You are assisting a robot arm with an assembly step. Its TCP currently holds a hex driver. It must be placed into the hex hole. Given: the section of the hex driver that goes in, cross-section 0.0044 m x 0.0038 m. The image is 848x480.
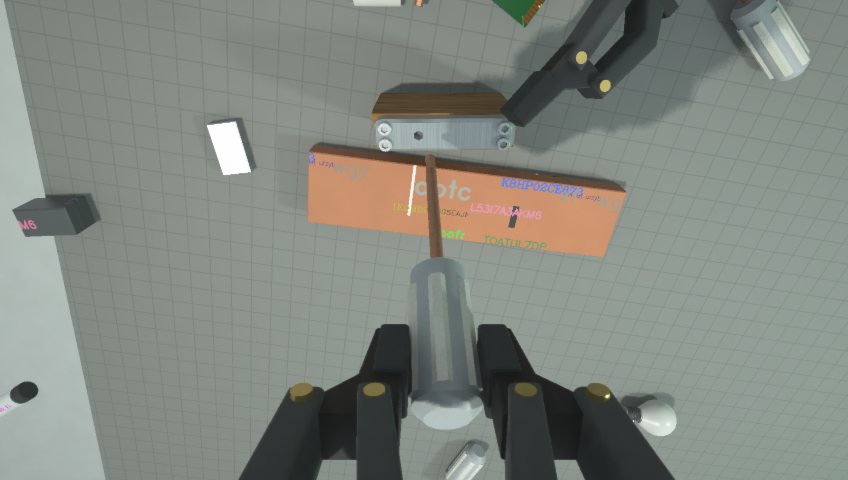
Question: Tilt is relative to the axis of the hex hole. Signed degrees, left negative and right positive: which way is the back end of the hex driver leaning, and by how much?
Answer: +2°
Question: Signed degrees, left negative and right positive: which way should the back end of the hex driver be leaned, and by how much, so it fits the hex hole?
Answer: -2°
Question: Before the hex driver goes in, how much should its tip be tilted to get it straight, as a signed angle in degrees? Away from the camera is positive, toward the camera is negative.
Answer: +11°
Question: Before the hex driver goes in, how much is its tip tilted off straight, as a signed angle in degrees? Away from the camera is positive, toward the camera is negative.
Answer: -11°
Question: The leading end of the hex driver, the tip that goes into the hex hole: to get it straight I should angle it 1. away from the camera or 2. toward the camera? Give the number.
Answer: 1
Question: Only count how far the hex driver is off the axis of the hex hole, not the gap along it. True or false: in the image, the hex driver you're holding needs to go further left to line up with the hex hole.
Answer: True
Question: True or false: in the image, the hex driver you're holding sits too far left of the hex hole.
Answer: False
